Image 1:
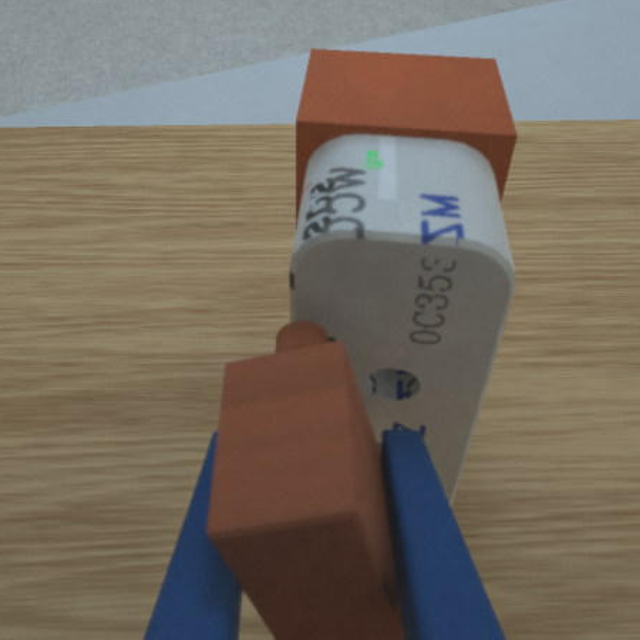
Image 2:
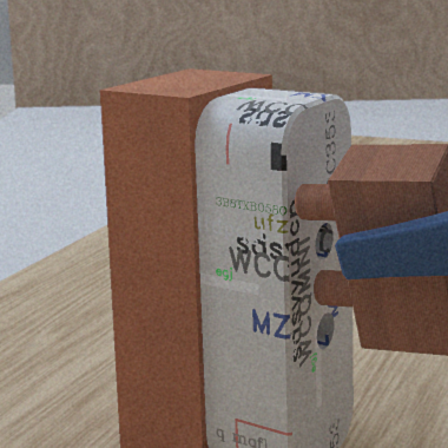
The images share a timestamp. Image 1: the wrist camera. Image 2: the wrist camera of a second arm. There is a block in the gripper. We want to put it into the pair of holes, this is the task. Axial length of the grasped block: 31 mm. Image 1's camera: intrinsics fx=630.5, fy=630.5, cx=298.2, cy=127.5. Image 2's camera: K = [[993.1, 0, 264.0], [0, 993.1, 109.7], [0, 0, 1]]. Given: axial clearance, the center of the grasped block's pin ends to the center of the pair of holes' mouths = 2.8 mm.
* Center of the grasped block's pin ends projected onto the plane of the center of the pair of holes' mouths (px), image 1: (321, 365)
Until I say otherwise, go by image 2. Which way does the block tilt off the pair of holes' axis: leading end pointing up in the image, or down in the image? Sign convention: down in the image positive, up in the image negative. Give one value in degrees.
7
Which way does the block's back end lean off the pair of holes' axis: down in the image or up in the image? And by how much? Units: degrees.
7° up
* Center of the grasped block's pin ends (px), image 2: (310, 245)
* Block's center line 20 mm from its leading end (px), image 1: (325, 519)
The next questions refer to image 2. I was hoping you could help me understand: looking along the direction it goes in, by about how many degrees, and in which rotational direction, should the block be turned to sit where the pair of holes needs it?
15° clockwise
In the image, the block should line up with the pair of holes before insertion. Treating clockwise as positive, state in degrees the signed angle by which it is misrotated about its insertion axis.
-15°
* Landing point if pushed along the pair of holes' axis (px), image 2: (298, 243)
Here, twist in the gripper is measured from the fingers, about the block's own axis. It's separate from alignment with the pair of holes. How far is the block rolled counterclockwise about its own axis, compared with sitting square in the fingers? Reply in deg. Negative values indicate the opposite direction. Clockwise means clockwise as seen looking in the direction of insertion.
15
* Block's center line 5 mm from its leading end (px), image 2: (332, 246)
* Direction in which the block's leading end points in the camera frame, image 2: [-0.91, 0.02, 0.42]
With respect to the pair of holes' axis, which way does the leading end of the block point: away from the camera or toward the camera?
Toward
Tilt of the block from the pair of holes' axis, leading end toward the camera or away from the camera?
Toward
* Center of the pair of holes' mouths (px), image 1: (387, 421)
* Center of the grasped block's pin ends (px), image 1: (319, 381)
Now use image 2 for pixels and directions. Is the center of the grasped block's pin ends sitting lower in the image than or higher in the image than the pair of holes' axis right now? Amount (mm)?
8.1 mm higher
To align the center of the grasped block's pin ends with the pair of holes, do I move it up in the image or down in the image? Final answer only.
Down
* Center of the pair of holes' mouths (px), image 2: (325, 286)
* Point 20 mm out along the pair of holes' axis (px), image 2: (408, 302)
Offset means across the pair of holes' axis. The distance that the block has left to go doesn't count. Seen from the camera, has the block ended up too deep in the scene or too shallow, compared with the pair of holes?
Too shallow
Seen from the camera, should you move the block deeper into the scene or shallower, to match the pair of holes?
Deeper
